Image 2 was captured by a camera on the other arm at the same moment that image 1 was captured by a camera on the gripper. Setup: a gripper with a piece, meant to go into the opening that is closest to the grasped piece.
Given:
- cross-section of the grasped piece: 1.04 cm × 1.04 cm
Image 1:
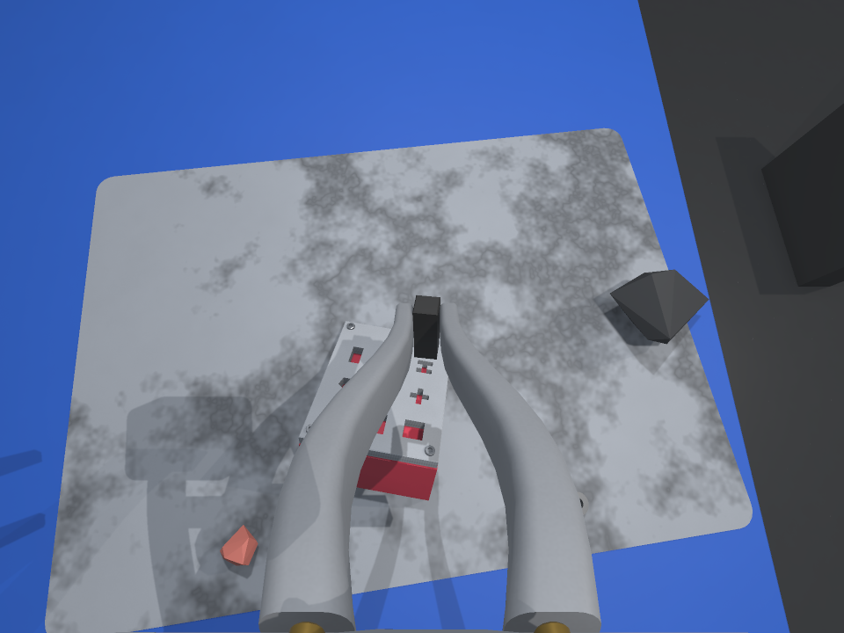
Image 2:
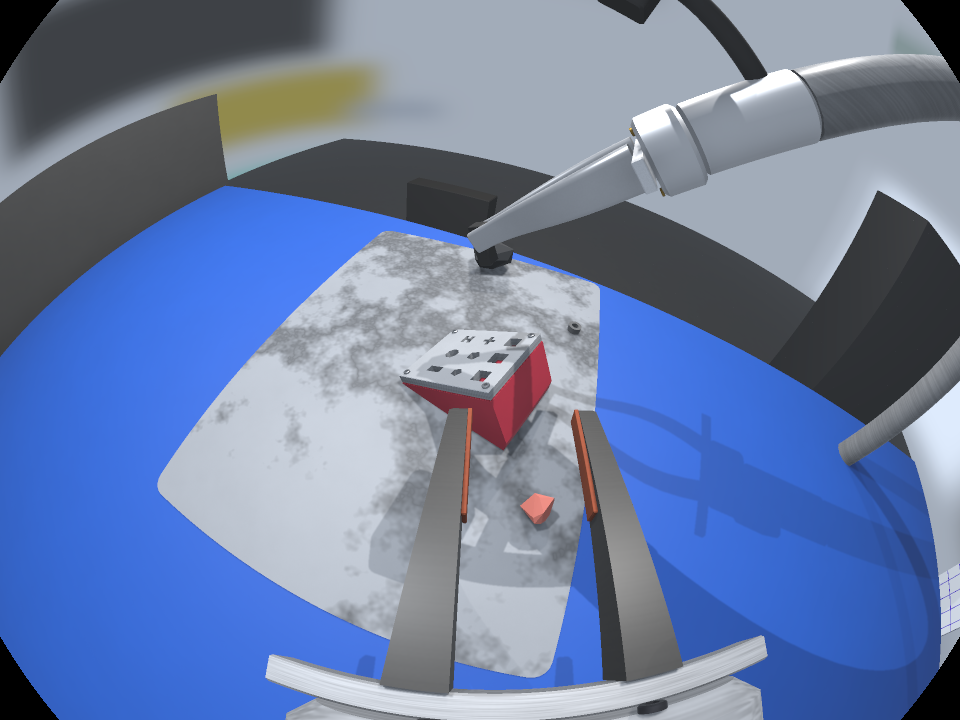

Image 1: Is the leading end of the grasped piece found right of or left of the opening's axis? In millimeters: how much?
0.0 mm

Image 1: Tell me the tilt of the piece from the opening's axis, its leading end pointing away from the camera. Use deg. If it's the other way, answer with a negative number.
5

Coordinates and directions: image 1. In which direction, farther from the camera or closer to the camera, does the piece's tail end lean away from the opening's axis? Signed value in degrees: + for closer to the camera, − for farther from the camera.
5

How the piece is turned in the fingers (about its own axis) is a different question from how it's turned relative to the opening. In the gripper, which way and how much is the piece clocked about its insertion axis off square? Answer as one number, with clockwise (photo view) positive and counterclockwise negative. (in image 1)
8°

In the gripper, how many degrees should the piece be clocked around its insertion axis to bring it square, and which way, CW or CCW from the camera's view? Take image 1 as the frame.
8° CCW
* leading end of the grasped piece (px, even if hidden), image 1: (426, 350)
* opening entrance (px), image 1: (413, 429)
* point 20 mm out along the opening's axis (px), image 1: (416, 410)
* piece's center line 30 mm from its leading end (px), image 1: (426, 305)
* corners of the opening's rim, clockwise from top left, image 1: (405, 419), (424, 422), (422, 440), (401, 436)
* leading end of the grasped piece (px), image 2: (489, 262)
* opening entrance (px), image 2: (512, 342)
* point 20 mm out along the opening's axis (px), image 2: (506, 320)
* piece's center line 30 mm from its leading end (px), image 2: (477, 225)
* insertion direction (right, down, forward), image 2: [0.29, 0.83, 0.48]
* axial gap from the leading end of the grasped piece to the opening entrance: 69.3 mm
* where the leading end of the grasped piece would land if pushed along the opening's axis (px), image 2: (512, 342)
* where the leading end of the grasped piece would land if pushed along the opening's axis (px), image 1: (413, 429)

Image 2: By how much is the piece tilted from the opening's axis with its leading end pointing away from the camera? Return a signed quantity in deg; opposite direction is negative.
8

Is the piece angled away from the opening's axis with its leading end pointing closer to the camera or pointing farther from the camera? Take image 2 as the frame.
farther
